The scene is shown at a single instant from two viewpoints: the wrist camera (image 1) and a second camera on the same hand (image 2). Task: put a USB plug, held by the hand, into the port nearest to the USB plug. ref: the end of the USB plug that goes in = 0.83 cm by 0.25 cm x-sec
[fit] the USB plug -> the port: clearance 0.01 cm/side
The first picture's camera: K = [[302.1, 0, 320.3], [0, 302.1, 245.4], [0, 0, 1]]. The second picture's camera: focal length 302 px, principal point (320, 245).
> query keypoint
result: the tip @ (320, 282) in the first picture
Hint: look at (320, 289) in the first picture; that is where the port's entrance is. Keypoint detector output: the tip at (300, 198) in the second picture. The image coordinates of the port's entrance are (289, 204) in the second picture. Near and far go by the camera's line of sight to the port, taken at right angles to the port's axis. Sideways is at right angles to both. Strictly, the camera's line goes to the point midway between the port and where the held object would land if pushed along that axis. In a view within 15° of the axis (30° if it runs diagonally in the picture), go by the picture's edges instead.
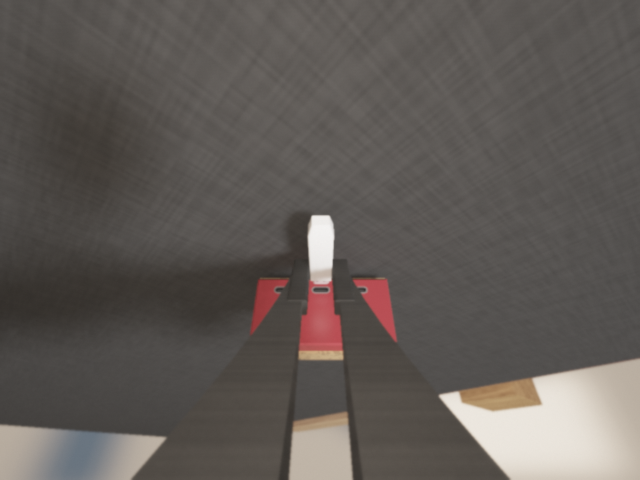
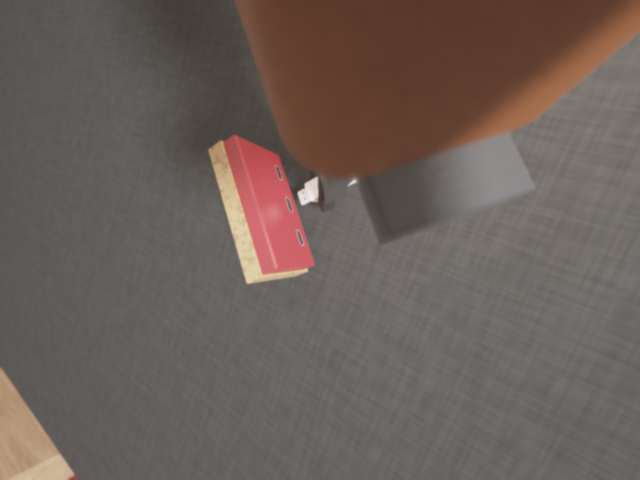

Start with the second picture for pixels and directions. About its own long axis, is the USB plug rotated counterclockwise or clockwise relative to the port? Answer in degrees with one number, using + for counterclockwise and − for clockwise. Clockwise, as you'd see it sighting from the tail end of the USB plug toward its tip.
0
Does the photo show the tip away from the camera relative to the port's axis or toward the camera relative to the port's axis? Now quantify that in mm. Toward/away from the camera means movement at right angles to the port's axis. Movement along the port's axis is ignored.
Away, 0.1 mm
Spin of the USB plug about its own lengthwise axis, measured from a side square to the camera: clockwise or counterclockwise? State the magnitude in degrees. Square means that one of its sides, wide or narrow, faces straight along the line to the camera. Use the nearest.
Can't tell exactly from this view: somewhere between 30° clockwise and 3° counterclockwise. I'd look again from closer, or from another side.
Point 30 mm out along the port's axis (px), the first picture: (320, 258)
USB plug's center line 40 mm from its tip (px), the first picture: (320, 234)
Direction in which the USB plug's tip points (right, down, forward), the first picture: [0.00, 0.61, 0.80]
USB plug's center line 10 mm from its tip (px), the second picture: (314, 191)
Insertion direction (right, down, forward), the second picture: [-0.83, 0.36, 0.43]
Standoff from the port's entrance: 8.2 mm
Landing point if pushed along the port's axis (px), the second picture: (289, 204)
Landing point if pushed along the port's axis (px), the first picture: (320, 289)
